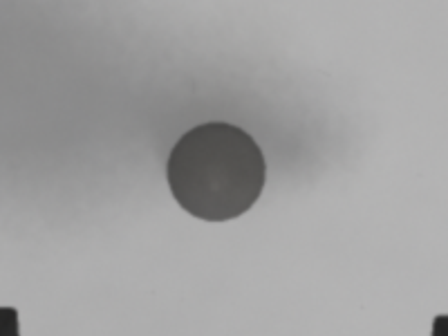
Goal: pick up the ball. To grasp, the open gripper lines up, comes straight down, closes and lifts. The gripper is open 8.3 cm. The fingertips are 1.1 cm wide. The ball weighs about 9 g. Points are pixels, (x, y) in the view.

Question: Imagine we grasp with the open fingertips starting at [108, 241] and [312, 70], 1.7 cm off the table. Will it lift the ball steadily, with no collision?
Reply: Yes.
